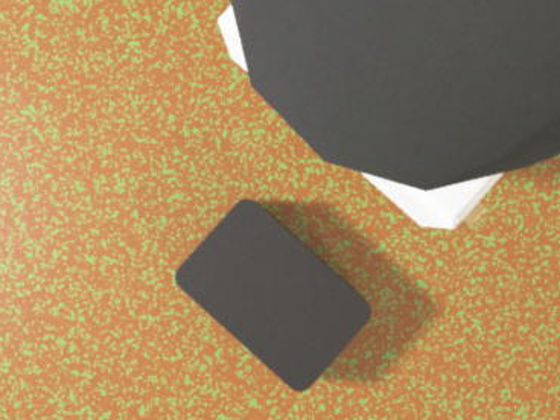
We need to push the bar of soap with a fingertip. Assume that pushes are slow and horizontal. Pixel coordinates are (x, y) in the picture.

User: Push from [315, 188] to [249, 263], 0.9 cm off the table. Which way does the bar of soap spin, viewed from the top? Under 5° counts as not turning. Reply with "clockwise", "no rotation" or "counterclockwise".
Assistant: counterclockwise
